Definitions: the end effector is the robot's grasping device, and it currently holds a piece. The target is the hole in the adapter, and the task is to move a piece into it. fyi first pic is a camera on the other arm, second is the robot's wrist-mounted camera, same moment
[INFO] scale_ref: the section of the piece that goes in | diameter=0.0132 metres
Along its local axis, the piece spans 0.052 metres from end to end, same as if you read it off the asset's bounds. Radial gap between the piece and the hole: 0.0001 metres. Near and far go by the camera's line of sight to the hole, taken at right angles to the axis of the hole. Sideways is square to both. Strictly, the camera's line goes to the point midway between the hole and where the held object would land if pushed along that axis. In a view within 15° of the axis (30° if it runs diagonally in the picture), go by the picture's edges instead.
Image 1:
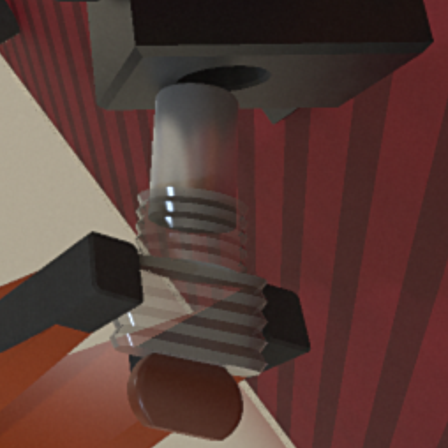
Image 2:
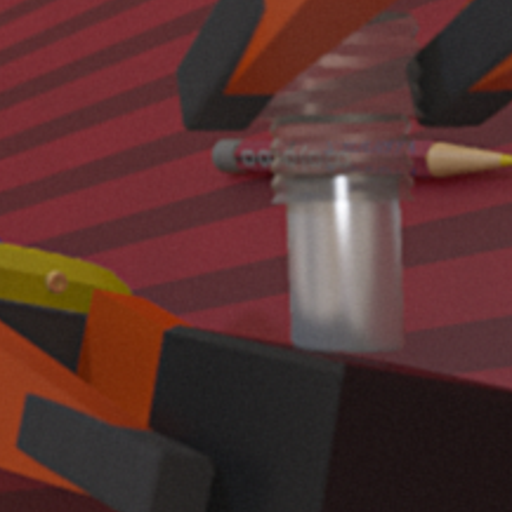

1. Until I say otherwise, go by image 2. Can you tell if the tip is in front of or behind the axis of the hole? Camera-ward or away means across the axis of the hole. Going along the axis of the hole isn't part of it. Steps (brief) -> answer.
Image 2: tip at (347, 346), hole at (333, 355)
Image 1: tip at (196, 98), hole at (222, 79)
Let g be the gap along the axis, d the offset away from image 2's camera, and s the offset to the right in image 2
s ≈ 1.4 mm
In image 2 it looks 1.4 mm out along the axis: 1.0 g + 0.03 d = 1.4
In image 1 it looks -4.6 mm across the axis (right is positive): 0.9 d + 0.43 s = -4.6
Solving: g = 1.6 mm, d = -5.8 mm
Answer: In front
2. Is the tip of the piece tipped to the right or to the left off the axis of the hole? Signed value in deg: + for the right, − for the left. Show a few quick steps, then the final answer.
Tip at (347, 346)
30 mm back along its center line: (338, 111)
If it were straight, that would be at (385, 115)
The difference has a component of 46.8 px to the left
At about 8.49 px/mm, that's 46.8 / 8.49 = 5.5 mm
Its rear end leans asin(5.5 / 30) = 11° that way, so its tip points to the right
Answer: 11
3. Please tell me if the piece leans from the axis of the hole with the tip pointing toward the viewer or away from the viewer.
Away
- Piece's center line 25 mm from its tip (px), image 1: (190, 245)
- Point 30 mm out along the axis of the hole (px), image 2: (370, 132)
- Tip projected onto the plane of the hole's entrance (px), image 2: (345, 358)
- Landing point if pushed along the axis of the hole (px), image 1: (195, 89)
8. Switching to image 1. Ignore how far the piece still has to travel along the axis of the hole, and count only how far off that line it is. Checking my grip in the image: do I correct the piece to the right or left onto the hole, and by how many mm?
Right, 4.5 mm
